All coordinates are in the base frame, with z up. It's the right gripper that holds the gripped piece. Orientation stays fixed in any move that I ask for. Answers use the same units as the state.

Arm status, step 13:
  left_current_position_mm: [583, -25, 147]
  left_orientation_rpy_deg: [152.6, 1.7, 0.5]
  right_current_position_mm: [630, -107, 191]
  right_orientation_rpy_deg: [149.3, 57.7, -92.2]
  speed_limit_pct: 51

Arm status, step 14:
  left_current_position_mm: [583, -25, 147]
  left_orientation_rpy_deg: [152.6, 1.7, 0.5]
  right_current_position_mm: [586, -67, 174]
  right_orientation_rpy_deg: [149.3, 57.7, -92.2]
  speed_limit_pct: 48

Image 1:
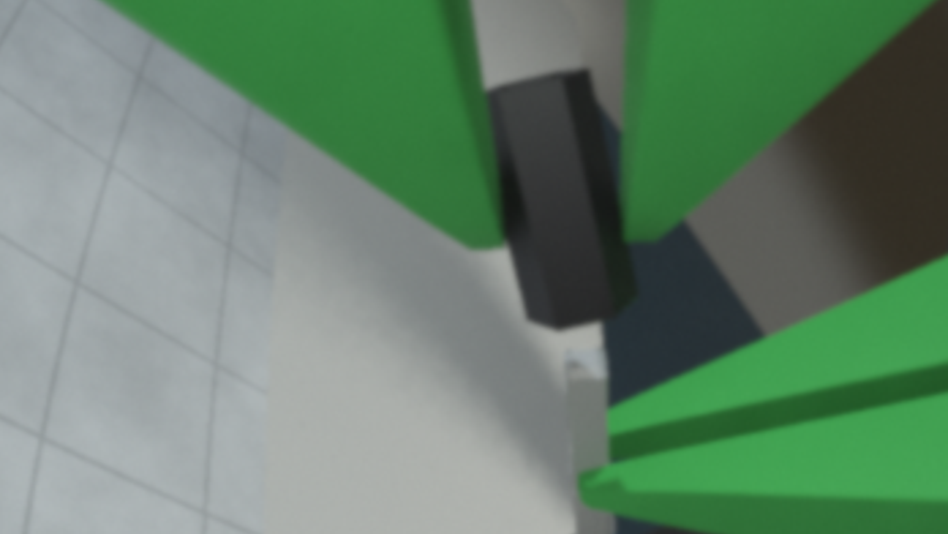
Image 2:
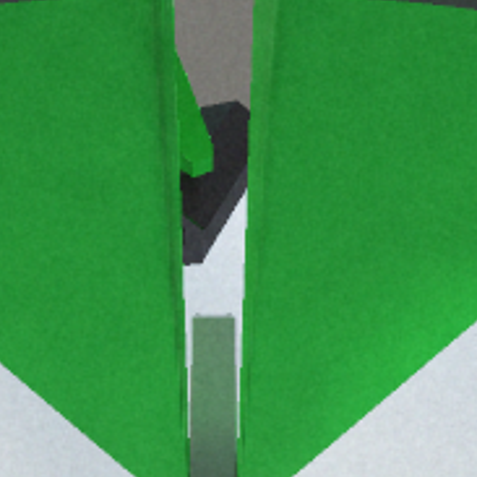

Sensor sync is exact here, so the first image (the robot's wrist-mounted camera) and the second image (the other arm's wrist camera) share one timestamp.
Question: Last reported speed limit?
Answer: 48%
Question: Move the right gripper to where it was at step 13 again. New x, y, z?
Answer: [630, -107, 191]
